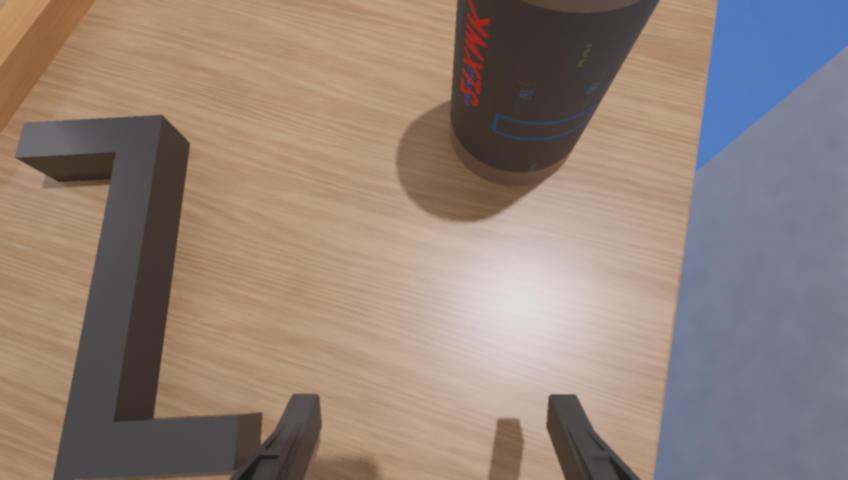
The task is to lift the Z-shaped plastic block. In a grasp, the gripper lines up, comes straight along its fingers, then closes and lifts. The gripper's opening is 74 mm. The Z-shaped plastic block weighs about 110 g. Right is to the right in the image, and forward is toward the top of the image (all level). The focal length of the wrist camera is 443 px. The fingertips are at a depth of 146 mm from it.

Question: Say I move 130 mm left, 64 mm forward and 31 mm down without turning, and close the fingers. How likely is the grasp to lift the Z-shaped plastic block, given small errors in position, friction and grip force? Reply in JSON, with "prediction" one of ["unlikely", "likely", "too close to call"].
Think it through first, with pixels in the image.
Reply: Open fingertips: [60, 254] and [223, 253]
Their height above the table: 15 mm
Way in: clear.
The fingers overlap it by 16 mm from their tips.
Width at the pads: 18 mm
Once gripped, the pads press on it head-on.
Weight: about 110 g
Center of mass: [134, 280]
The pads can hold that.
Answer: {"prediction": "likely"}
